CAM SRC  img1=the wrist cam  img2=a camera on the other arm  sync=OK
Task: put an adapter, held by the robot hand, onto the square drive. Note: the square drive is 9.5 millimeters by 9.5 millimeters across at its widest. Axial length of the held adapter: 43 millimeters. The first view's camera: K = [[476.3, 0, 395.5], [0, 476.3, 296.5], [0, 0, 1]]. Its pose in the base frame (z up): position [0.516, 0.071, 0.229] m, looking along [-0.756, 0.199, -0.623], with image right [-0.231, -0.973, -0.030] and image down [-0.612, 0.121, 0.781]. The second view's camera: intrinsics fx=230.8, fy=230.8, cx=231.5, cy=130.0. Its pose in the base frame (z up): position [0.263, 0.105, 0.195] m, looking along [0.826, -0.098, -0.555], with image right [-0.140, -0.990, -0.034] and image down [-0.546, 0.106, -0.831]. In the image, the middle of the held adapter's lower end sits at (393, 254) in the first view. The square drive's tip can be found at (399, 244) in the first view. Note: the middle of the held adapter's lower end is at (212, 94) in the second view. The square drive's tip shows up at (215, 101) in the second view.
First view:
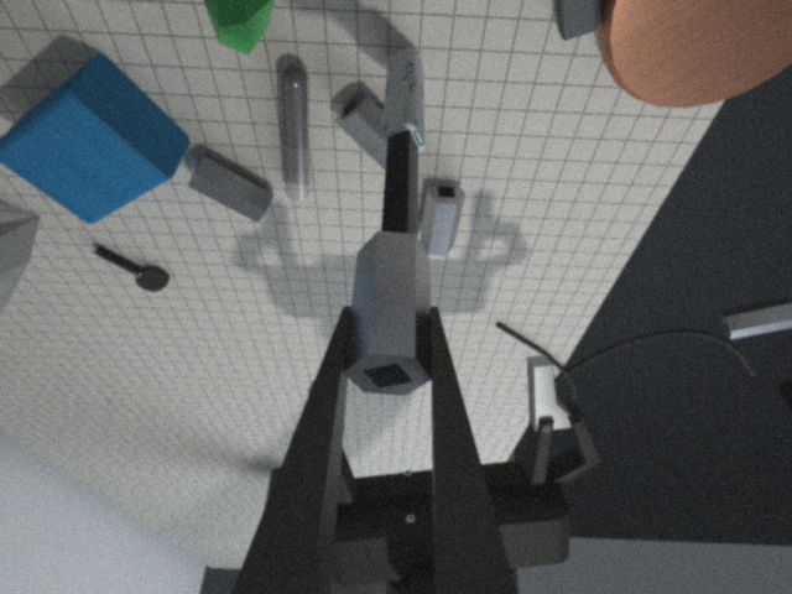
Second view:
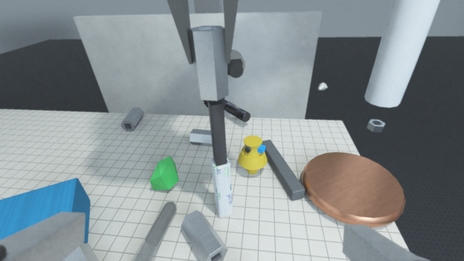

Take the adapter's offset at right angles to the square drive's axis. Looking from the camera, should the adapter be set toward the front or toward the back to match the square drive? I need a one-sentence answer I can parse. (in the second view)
It should be set toward the front.
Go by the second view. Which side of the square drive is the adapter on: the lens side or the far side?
the far side
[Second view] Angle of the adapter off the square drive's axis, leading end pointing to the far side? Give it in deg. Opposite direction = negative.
-0.7
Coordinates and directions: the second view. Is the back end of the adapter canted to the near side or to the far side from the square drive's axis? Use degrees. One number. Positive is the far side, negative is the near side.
0.7
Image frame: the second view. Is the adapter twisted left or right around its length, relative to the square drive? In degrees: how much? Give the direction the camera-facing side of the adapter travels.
0.1° right
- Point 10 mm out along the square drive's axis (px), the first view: (398, 268)
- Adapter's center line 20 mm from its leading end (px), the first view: (391, 305)
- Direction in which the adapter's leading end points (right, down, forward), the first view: [0.03, -0.77, 0.63]
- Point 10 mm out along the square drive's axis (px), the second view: (214, 88)
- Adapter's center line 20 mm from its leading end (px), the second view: (210, 66)
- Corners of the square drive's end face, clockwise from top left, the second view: (207, 100), (220, 97), (223, 103), (210, 105)
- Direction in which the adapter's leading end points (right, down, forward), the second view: [0.04, 0.84, 0.54]
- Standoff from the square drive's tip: 5.2 mm
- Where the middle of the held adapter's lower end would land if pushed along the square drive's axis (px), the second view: (213, 101)
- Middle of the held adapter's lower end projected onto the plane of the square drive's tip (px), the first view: (394, 243)
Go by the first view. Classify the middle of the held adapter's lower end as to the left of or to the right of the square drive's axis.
Left
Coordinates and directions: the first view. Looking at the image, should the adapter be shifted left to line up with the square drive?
No
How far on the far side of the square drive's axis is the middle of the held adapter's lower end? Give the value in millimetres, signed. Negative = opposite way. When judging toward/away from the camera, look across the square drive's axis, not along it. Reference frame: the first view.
-0.7
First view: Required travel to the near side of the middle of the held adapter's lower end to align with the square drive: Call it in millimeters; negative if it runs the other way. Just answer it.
-0.7
